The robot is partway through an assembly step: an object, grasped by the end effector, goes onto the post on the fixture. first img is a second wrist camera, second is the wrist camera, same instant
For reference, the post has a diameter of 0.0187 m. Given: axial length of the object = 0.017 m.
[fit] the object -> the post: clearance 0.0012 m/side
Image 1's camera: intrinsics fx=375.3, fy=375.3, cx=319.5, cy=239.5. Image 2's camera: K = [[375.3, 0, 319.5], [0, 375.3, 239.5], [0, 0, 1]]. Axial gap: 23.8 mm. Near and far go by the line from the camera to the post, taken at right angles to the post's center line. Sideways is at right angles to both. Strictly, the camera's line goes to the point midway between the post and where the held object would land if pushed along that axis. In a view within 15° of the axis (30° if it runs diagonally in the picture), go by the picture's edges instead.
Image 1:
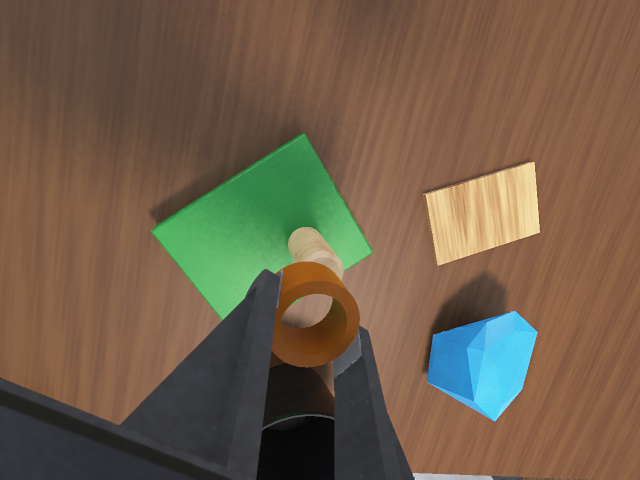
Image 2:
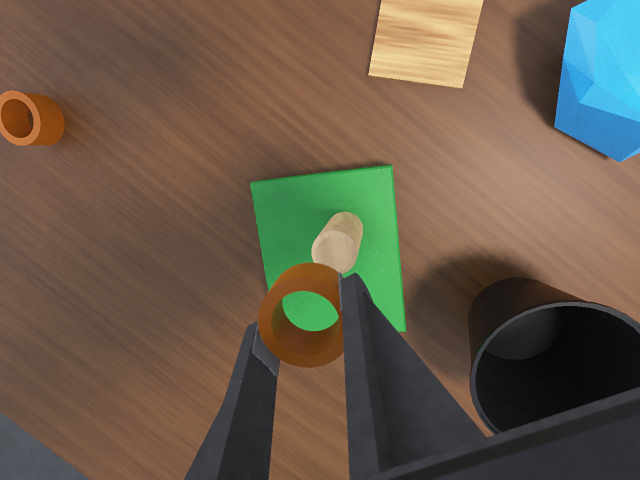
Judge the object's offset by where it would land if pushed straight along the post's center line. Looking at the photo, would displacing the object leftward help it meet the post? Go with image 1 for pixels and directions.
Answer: No

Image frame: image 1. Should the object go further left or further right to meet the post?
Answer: right

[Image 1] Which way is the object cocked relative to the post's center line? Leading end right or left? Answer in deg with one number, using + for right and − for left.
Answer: -2
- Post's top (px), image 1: (322, 274)
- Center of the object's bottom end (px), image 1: (303, 301)
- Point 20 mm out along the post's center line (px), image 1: (333, 293)
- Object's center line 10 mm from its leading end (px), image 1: (309, 314)
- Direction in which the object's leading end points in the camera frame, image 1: [-0.24, -0.29, 0.93]
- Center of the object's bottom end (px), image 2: (312, 303)
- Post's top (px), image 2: (333, 254)
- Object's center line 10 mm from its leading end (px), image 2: (308, 314)
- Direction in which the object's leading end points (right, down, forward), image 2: [0.11, -0.22, 0.97]
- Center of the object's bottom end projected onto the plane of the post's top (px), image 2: (322, 279)
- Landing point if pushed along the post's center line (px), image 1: (294, 276)

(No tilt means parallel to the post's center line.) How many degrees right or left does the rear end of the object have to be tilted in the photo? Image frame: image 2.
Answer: 2° left.

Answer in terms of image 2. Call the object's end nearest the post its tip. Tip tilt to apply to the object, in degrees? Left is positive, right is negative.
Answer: -2°
